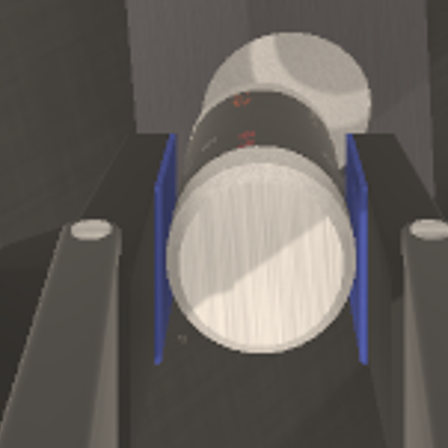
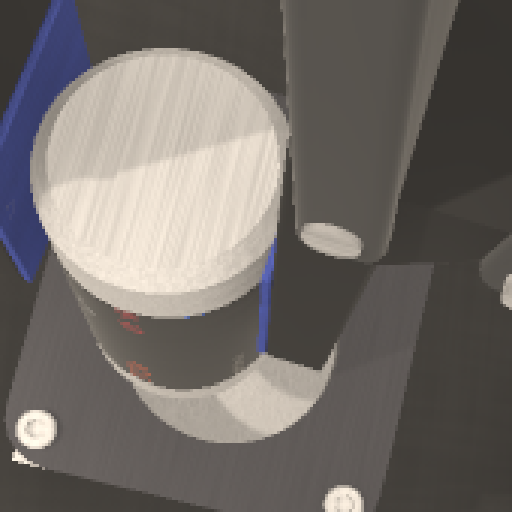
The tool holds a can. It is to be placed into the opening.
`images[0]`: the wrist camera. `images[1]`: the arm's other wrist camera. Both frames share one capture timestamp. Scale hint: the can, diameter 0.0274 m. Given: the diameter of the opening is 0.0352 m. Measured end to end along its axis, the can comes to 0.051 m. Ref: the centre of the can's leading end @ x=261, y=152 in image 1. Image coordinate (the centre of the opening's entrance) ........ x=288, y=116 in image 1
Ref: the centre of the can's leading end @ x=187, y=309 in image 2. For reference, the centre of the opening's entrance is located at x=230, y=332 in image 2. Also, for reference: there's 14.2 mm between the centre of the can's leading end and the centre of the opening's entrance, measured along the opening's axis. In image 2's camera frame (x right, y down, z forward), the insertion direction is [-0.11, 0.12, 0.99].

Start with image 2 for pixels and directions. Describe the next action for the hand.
Tilt the can's rear end 3° right and 8° toward the bottom of the picture, pivoting on its leading end. Shift the can 6.9 mm right. Then push it straight in.

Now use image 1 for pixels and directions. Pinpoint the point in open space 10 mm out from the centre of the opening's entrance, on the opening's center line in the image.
x=294, y=136

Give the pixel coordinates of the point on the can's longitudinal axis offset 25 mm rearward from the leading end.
x=261, y=199

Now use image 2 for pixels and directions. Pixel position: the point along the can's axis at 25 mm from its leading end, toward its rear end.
x=178, y=248

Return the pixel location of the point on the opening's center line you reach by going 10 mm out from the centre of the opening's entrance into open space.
x=233, y=322

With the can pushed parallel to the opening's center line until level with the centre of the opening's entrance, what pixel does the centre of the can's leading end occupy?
x=187, y=324

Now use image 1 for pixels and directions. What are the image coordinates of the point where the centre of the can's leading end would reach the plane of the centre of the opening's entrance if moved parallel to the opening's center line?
x=254, y=122

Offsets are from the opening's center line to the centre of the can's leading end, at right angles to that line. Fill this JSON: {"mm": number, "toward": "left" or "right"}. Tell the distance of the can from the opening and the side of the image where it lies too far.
{"mm": 6.9, "toward": "left"}

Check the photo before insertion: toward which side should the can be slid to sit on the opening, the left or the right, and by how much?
The right, 6.9 mm
